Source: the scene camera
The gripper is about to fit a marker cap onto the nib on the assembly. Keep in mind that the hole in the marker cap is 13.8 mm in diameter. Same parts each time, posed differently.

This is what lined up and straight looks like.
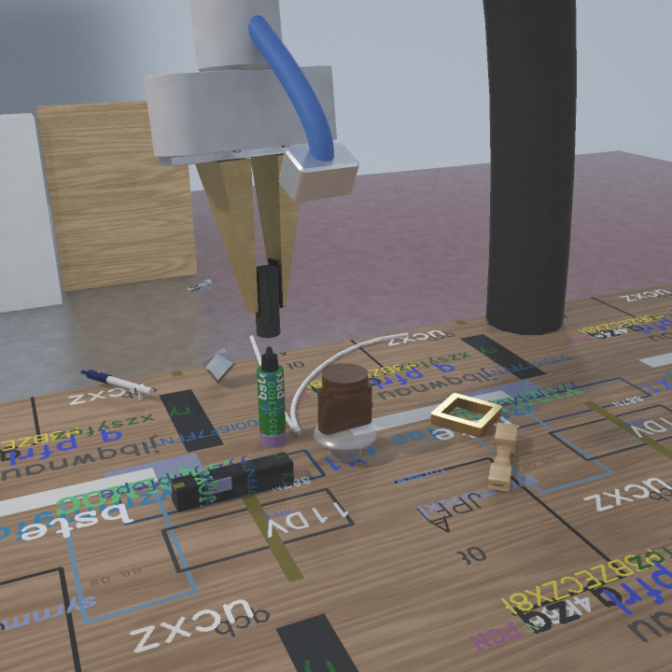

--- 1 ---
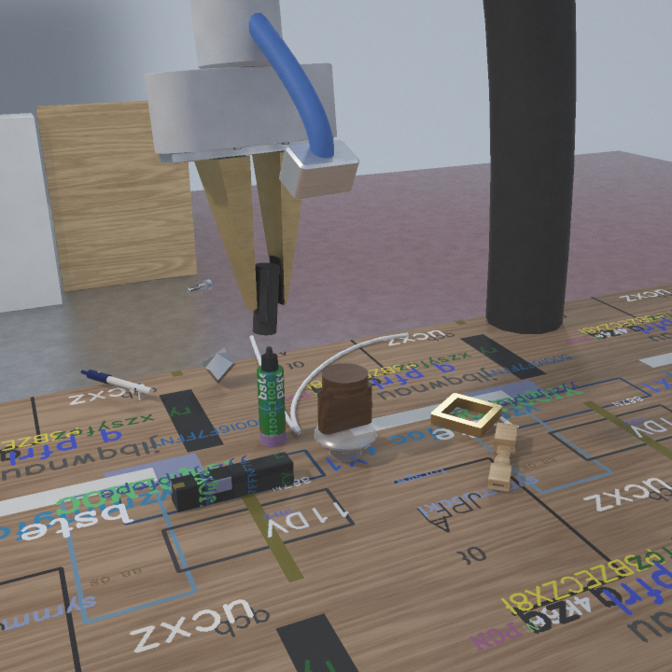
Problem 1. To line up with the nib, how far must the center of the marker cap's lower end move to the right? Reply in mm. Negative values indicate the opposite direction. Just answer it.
2.6
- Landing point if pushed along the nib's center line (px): (265,348)

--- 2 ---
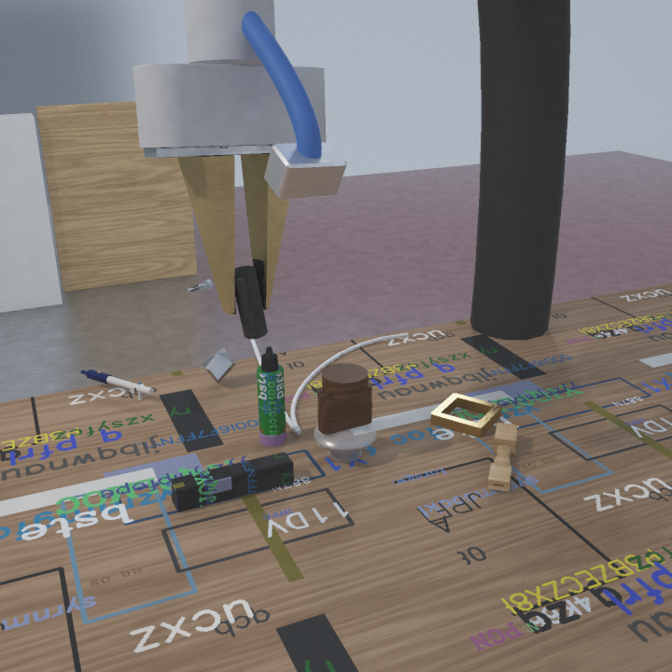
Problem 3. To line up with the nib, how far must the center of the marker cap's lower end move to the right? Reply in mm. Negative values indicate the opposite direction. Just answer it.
8.5
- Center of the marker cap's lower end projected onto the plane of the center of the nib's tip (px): (256,351)
